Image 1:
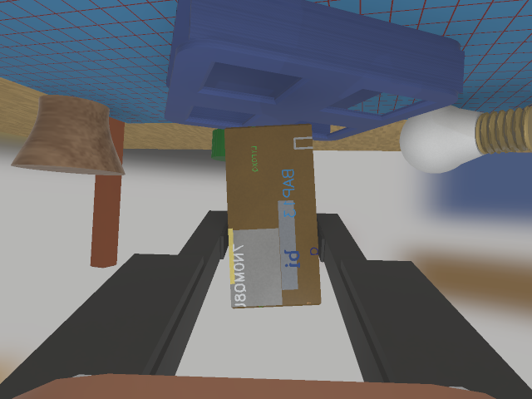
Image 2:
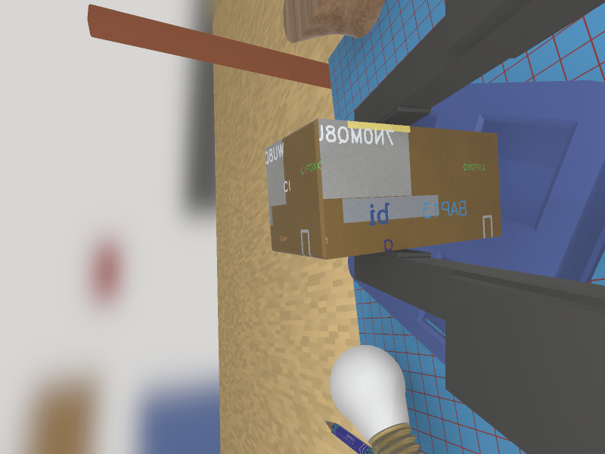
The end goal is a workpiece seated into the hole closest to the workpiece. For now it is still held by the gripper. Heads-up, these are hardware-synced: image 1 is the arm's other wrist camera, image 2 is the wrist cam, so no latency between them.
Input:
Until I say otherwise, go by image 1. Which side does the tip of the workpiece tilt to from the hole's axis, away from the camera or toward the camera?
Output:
away
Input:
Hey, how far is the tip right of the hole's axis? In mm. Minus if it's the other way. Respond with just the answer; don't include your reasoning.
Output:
+9.5
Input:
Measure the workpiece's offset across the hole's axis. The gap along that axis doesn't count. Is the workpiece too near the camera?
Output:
No
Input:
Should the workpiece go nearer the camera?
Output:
Yes
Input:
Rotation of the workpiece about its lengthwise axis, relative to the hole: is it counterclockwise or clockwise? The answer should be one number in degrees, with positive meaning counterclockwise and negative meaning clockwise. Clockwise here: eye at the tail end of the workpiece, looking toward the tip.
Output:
+20
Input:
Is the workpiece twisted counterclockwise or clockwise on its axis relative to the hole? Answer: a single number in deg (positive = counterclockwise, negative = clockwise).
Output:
+20
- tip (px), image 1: [268, 136]
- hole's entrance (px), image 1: [249, 86]
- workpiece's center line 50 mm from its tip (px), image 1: [273, 248]
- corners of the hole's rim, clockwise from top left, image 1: [215, 64], [304, 80], [274, 103], [201, 92]
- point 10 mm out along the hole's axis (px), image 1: [248, 109]
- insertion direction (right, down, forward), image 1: [0.05, -1.00, 0.01]
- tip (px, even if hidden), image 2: [457, 189]
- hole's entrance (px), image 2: [505, 168]
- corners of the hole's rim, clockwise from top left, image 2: [482, 119], [570, 126], [531, 226], [457, 200]
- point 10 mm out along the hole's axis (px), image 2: [487, 166]
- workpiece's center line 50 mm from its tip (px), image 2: [350, 193]
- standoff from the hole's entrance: 20.0 mm
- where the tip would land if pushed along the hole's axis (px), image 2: [492, 193]
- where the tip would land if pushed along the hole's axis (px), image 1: [270, 91]
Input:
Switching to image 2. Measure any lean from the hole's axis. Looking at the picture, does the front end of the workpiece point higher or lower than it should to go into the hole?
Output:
higher
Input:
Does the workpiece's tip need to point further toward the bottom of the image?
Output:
Yes
